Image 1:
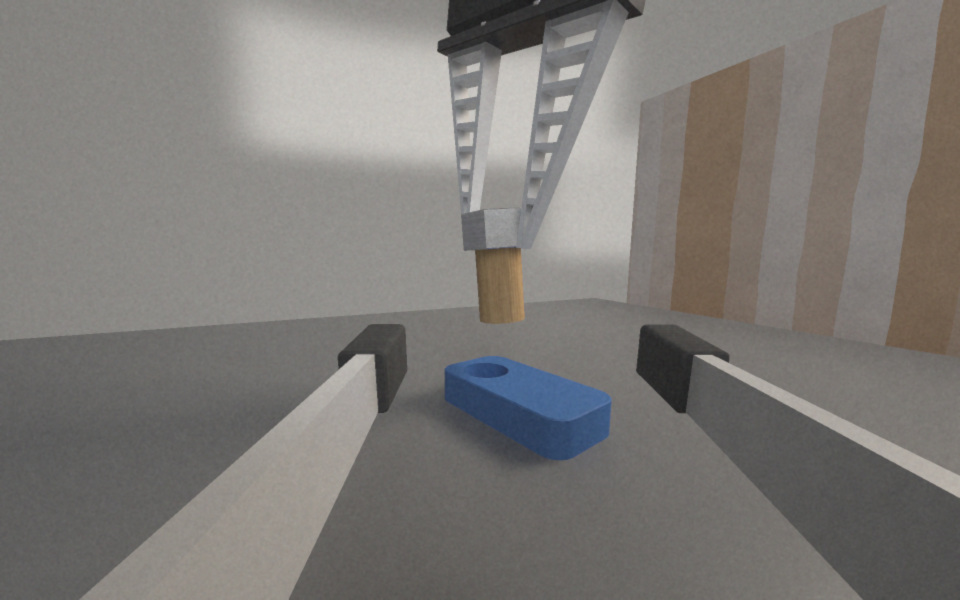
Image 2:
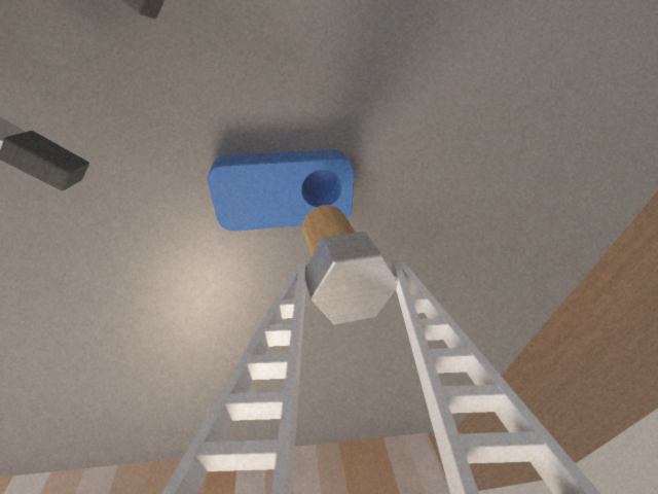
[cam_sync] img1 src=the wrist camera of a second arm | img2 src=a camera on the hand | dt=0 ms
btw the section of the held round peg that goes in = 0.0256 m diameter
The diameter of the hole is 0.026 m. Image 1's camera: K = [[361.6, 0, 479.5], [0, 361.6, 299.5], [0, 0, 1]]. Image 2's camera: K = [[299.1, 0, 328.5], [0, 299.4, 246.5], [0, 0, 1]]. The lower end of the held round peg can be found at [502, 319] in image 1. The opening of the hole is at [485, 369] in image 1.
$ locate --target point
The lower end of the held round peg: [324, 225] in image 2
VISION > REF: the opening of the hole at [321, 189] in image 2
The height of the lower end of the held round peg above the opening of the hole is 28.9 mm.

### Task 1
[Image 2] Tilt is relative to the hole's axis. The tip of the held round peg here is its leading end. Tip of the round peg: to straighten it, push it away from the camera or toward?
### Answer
Toward

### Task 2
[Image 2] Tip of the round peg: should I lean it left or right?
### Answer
Right.

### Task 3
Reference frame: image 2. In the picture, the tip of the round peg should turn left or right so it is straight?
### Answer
right

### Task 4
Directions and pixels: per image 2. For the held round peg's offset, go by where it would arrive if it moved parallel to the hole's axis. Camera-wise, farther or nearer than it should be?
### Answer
Farther

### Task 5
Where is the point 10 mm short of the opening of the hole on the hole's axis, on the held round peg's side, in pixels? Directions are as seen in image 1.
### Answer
[486, 352]

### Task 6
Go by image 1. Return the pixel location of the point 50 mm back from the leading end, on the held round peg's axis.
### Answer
[496, 230]

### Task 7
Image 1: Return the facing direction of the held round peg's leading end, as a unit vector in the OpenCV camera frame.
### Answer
[0.07, 0.99, 0.13]

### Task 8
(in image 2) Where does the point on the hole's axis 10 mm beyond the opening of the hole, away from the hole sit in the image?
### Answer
[324, 196]

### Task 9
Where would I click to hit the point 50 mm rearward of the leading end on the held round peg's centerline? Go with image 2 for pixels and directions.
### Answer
[349, 277]

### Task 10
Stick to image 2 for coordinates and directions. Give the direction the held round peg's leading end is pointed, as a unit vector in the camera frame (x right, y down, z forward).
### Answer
[-0.23, -0.51, 0.83]

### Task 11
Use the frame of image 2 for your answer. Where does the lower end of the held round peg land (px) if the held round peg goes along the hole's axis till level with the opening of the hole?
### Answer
[317, 202]

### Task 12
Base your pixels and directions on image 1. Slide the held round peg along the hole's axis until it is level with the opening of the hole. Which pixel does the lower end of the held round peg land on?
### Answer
[501, 367]
